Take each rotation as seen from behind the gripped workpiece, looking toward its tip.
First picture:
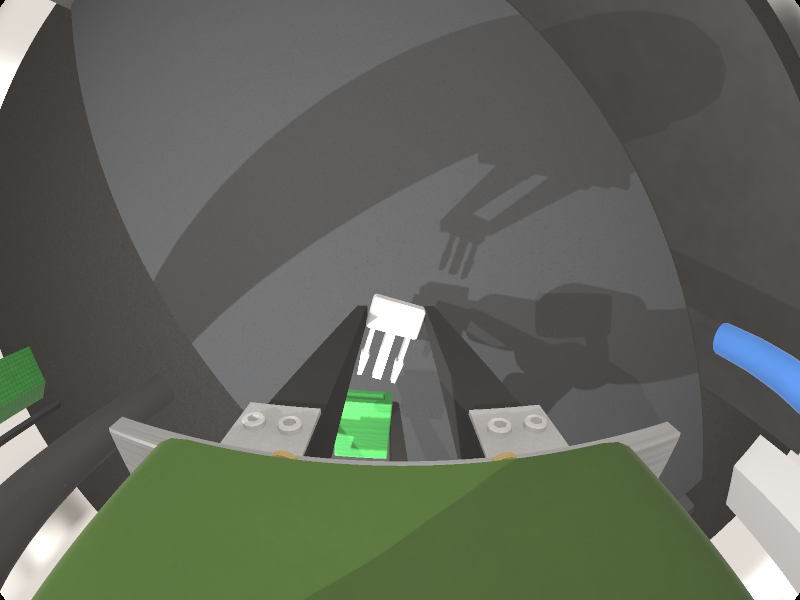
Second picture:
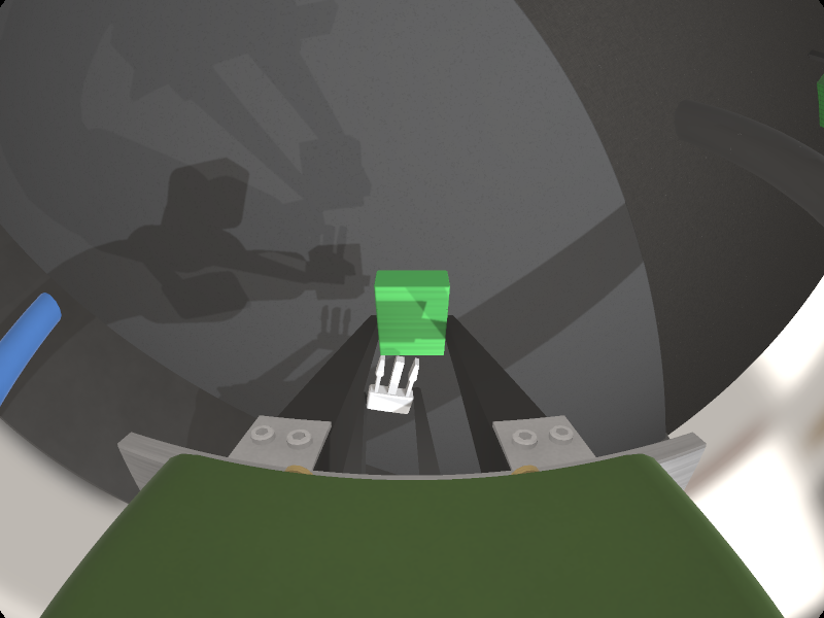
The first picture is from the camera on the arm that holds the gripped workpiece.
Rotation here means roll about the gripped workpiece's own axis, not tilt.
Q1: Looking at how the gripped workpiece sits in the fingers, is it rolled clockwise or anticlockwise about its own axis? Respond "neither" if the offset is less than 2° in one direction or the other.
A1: anticlockwise
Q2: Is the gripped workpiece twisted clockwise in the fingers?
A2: no
